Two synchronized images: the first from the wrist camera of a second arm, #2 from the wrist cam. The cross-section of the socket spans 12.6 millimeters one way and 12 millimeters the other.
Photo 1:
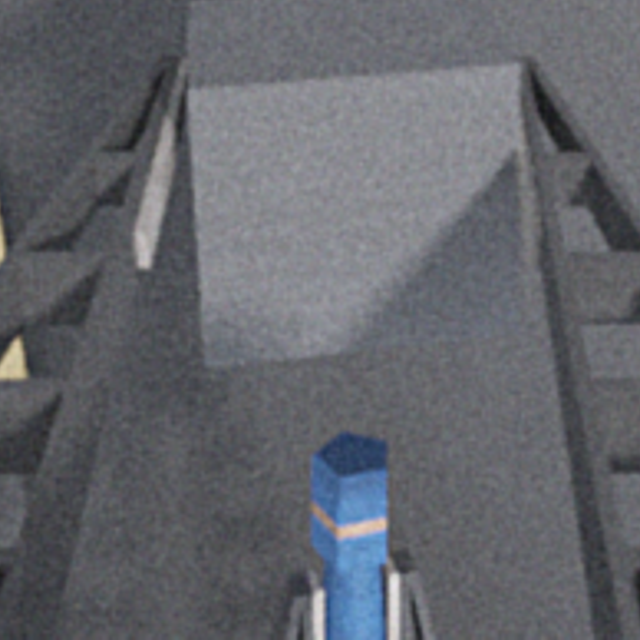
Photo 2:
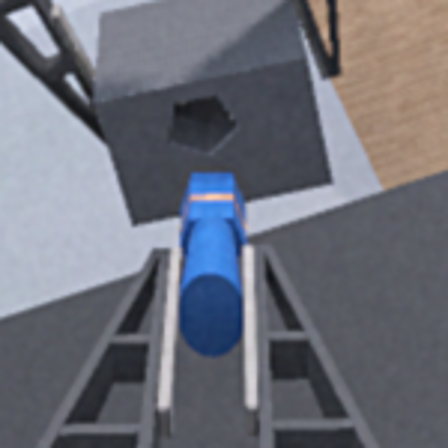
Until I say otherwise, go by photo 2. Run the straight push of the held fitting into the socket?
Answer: No. Tilt the held fitting's back end 3° right and 4° away from the camera, pivoting on its tip. Turn it 10° counterclockwise, as seen from its back end. Move the held fitting 1 mm left. Then slide it straight in.
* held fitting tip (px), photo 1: (353, 453)
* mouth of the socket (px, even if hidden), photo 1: (340, 307)
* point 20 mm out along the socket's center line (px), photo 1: (345, 438)
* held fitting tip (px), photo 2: (213, 195)
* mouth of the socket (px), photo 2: (201, 125)
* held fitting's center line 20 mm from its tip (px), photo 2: (212, 266)
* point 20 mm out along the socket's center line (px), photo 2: (206, 188)
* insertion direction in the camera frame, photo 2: [-0.07, -0.47, 0.88]
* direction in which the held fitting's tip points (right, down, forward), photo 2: [-0.01, -0.42, 0.91]
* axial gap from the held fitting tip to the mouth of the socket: 23 mm
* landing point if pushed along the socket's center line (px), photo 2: (206, 124)
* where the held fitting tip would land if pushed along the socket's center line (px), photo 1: (348, 307)
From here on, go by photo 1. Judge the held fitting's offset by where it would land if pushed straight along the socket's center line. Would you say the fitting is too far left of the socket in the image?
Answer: No
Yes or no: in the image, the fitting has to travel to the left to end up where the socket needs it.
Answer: Yes
